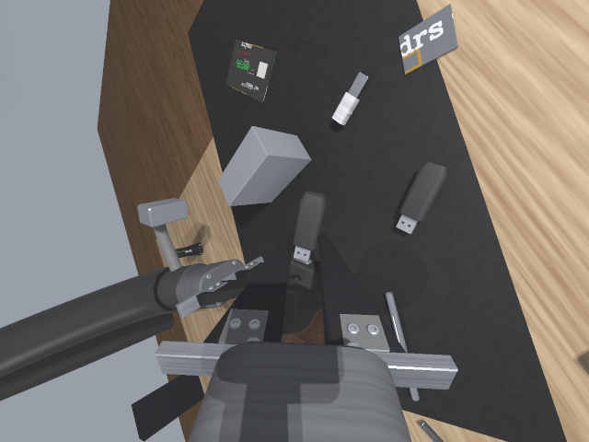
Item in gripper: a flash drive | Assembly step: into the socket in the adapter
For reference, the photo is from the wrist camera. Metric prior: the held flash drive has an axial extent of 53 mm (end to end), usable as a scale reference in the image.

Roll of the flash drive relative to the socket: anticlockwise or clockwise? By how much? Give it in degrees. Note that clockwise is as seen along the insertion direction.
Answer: Can't tell exactly from this view: somewhere between 12° clockwise and 19° anticlockwise. A closer look or another angle would help.

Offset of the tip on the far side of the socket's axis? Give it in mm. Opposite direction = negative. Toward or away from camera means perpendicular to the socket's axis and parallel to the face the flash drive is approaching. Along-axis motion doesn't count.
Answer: -1.9

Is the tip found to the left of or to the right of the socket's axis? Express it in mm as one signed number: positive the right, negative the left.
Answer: -1.0

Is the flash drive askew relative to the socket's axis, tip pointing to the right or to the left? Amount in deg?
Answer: left, 5°

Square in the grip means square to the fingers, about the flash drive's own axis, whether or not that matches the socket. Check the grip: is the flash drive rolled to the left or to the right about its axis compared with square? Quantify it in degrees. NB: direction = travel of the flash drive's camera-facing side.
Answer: Can't tell exactly from this view: probably between 21° left and 10° right. I'd look again from closer, or from another side.

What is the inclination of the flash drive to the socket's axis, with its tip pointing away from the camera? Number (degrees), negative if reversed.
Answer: 2

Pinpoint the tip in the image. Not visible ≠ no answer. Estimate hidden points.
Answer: [301, 258]

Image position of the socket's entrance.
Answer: [302, 259]

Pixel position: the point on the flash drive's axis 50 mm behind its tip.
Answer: [314, 198]

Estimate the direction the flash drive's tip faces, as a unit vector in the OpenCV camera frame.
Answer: [-0.17, 0.91, 0.37]

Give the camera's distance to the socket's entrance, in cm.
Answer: 18.7 cm

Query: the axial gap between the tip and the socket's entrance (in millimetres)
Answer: 1.9 mm

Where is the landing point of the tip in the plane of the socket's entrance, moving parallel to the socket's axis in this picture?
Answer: [301, 260]

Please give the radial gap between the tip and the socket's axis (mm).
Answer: 2.2 mm
